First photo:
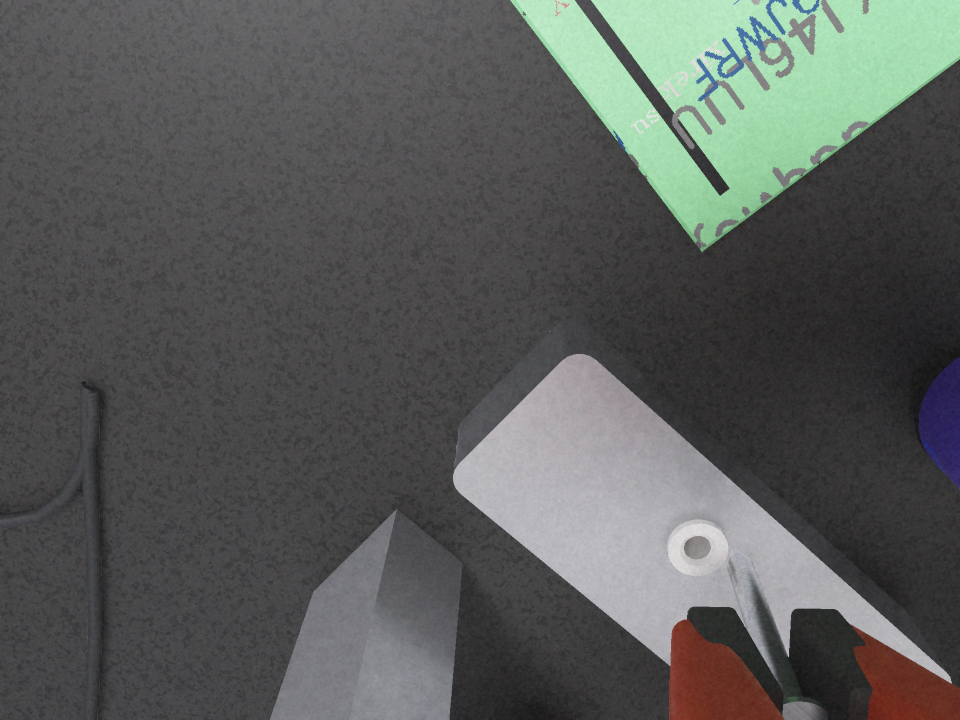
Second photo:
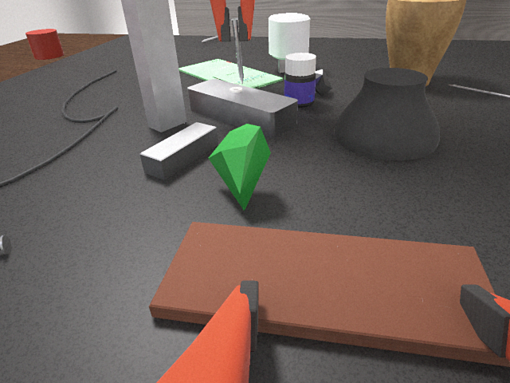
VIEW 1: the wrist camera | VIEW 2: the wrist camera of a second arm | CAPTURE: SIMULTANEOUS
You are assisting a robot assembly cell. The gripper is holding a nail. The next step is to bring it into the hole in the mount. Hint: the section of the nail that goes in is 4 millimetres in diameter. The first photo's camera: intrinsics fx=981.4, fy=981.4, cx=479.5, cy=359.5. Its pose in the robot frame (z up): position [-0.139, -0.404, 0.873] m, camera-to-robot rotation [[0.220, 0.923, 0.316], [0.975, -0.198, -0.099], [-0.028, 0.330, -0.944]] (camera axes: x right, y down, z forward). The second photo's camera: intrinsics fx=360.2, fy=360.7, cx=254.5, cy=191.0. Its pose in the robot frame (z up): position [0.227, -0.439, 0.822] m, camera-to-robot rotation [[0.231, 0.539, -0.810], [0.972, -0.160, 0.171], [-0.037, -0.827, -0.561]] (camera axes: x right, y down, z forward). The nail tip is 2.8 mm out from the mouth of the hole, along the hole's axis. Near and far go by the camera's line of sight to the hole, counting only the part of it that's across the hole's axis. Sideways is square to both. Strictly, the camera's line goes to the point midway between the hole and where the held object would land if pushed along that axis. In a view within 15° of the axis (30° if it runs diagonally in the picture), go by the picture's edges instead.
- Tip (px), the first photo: (734, 549)
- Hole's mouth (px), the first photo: (698, 550)
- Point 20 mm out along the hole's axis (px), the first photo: (723, 620)
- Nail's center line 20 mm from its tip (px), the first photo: (756, 612)
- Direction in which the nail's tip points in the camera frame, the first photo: [0.09, -0.26, 0.96]
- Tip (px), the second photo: (242, 84)
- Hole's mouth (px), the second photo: (236, 88)
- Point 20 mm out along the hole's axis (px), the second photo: (234, 62)
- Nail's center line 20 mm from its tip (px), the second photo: (239, 57)
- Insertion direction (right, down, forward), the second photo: [0.04, 0.83, 0.56]
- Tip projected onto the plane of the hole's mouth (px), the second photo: (242, 87)
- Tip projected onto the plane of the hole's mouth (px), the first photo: (730, 540)
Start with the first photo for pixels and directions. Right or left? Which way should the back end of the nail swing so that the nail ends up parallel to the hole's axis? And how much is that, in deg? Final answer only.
2° right
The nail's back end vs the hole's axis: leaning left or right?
Left
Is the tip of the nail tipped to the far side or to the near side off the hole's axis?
Far side
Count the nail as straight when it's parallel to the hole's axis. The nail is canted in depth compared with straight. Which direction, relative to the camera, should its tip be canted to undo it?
Toward the camera
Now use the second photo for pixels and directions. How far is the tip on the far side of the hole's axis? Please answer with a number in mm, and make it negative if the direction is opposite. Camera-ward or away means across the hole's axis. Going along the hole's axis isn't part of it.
+1.6
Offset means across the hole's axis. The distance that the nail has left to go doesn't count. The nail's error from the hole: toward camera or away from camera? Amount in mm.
Away from camera, 1.6 mm.
